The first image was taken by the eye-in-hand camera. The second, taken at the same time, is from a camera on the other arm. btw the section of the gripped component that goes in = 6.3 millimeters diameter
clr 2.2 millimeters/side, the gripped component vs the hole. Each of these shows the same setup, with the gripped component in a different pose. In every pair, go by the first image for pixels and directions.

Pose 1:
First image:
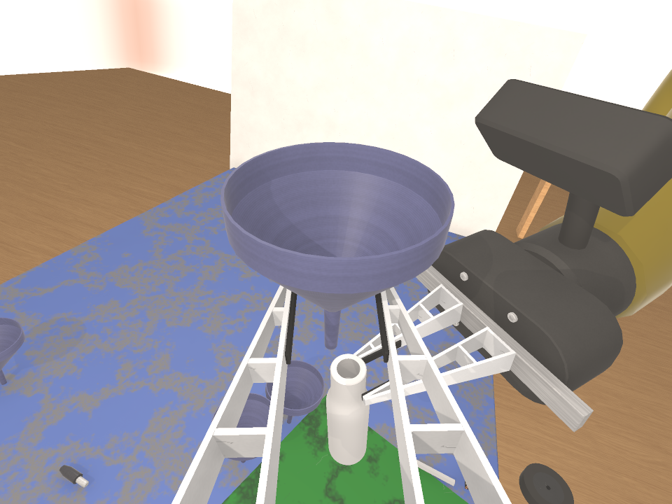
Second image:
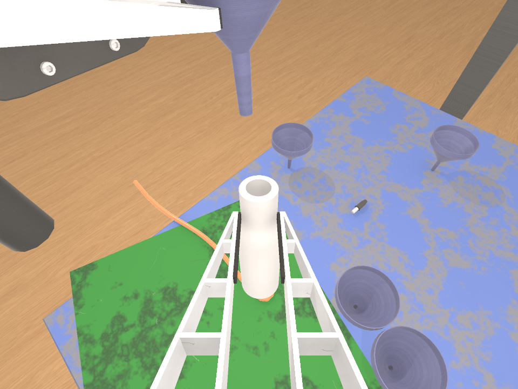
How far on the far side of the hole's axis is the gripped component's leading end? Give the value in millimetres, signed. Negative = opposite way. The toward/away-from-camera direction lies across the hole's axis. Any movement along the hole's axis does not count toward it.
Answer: -8
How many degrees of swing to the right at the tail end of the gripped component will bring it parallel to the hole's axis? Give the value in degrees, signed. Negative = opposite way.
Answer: -2.9
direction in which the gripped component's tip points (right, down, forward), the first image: [-0.04, 0.78, 0.63]

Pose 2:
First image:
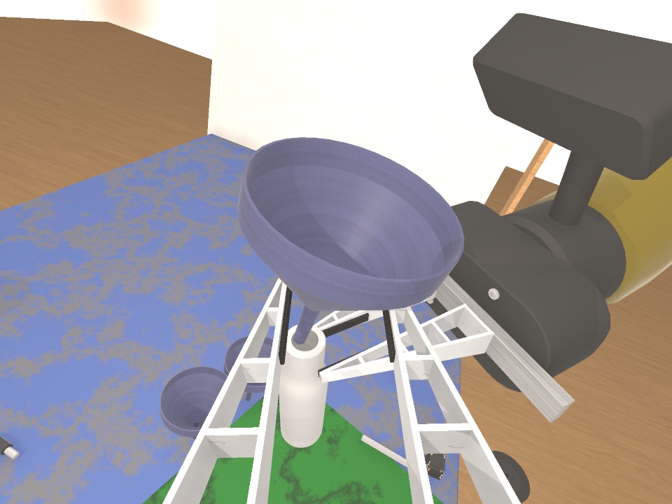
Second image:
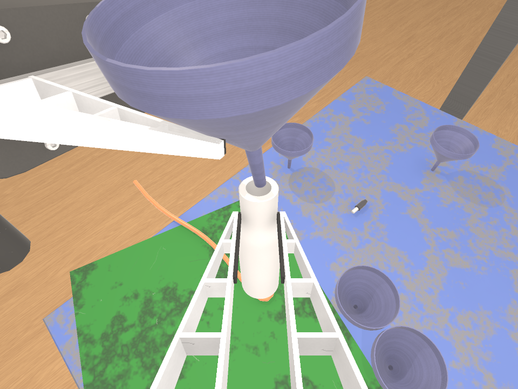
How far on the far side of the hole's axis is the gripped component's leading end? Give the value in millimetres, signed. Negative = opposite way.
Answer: 0
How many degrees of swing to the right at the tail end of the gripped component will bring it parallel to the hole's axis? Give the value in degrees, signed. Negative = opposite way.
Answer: -12.8
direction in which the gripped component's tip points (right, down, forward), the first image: [-0.30, 0.71, 0.63]
